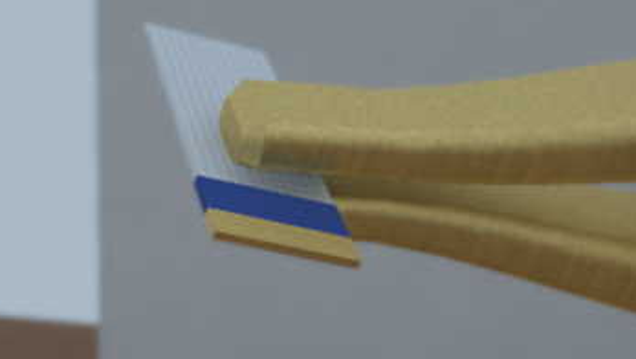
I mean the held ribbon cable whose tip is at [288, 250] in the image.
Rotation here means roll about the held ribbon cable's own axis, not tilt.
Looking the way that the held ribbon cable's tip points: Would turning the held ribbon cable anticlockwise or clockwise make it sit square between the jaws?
clockwise
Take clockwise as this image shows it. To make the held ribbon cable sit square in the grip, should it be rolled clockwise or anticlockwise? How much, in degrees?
9 deg anticlockwise
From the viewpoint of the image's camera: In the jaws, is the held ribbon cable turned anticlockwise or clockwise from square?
clockwise
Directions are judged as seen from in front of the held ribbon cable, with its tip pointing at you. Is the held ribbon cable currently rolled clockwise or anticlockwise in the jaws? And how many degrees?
9 deg clockwise
